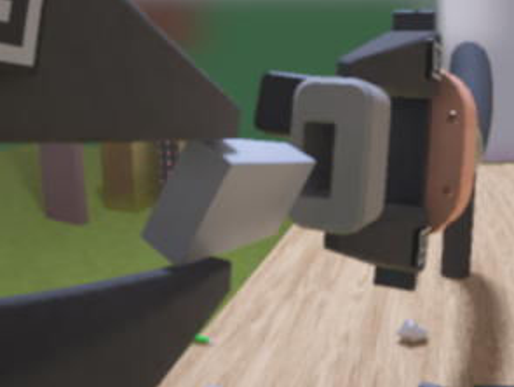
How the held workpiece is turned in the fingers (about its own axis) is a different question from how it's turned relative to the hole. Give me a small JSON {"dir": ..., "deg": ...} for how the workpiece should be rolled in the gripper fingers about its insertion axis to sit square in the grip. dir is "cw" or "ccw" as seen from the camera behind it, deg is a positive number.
{"dir": "ccw", "deg": 25}
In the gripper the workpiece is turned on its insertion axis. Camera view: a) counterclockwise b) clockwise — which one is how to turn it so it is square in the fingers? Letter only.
a
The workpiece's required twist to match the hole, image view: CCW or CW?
CCW
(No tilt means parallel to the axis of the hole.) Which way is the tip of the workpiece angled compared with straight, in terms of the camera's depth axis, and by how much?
Away from the camera, 4°
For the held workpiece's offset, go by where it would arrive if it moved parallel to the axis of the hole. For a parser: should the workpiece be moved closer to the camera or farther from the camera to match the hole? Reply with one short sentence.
It should be moved closer to the camera.
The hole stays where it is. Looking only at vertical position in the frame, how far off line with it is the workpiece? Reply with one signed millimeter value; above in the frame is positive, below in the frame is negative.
-7.2 mm
